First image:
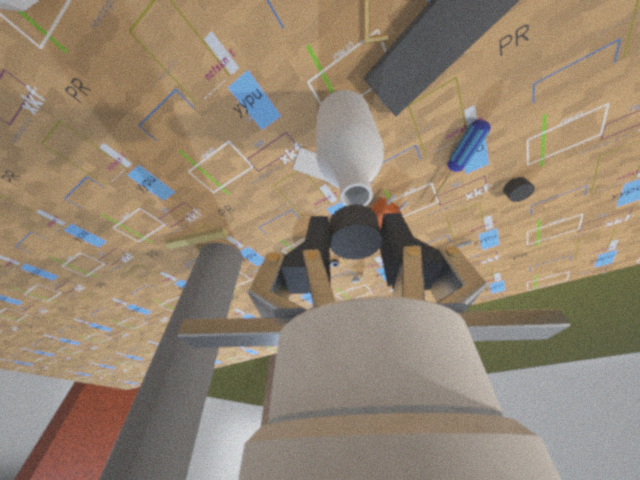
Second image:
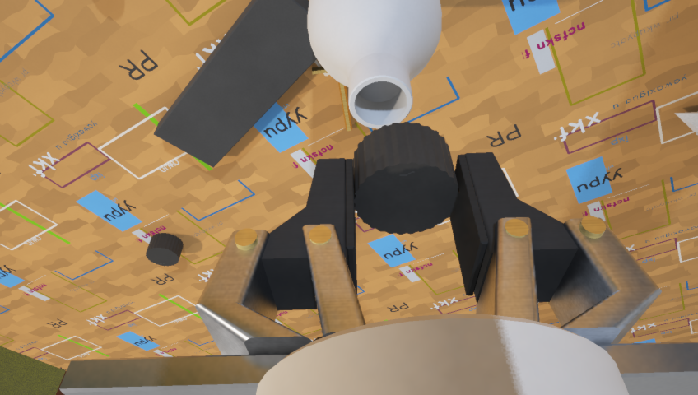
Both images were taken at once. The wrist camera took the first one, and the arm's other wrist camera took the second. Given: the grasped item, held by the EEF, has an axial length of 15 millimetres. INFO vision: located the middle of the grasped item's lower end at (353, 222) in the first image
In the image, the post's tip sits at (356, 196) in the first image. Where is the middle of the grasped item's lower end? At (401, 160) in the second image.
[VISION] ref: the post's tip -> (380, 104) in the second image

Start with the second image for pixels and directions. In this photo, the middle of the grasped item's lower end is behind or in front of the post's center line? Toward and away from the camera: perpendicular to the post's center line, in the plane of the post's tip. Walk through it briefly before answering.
The second image: leading end at (401, 160), post at (380, 104)
The first image: leading end at (353, 222), post at (356, 196)
Let g be the gap along the axis, d the offset away from the second image's camera, and s the offset to the right in the second image
s ≈ 4.1 mm
In the second image it looks 15.3 mm out along the axis: 0.59 g + 0.81 d - 0.02 s = 15.3
In the first image it looks 13.1 mm out along the axis: 0.62 g - 0.78 d - 0.06 s = 13.1
Solving: g = 23.7 mm, d = 1.7 mm
Answer: behind

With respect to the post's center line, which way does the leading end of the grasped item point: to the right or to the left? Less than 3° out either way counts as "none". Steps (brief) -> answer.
Leading end at (401, 160)
10 mm back along its center line: (404, 187)
If it were straight, that would be at (404, 187)
The difference has a component of 0.4 px to the right
At about 4.0 px/mm, that's 0.4 / 4.0 = 0.1 mm
Its tail end leans asin(0.1 / 10) = 1° that way, so its leading end points to the left
Answer: none

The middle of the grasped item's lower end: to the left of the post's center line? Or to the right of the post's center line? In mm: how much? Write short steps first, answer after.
Leading end at (401, 160), post at (380, 104)
Gap along the axis ≈ 23.9 mm
Pushed straight on, it lands at (394, 107)
Its miss has a component of 13.7 px to the right
Scale that way ≈ 3.34 px/mm
Offset = 13.7 / 3.34 = 4.1 mm
Answer: right, 4.1 mm

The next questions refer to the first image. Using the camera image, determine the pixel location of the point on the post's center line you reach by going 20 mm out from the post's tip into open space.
(360, 219)

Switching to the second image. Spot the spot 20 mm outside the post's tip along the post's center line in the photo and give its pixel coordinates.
(384, 148)

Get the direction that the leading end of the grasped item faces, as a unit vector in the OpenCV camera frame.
[-0.01, -0.73, 0.68]

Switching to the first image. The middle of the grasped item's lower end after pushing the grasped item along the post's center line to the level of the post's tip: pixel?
(349, 195)

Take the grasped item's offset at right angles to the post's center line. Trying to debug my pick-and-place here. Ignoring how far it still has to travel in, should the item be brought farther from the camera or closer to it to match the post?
Farther

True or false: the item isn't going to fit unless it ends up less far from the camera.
False
